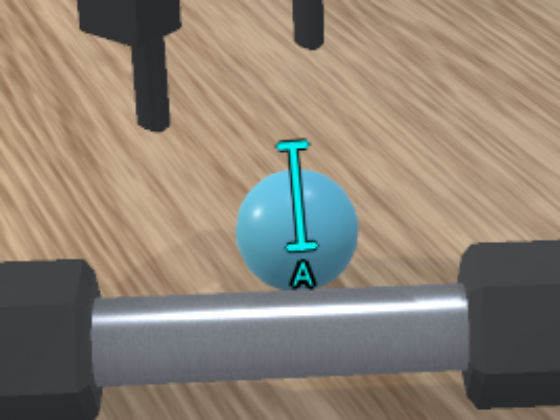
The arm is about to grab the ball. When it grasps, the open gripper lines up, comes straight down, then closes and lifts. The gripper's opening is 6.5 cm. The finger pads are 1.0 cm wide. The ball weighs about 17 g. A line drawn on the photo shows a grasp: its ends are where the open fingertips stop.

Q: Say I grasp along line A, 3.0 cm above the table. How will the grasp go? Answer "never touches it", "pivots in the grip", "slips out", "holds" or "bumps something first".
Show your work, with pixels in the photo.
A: Open fingertips: (292, 145) and (301, 246)
Way in: clear.
The fingers overlap it by 0.8 cm from their tips.
They meet a corner or a slope.
That's too steep for friction to hold.
Answer: slips out
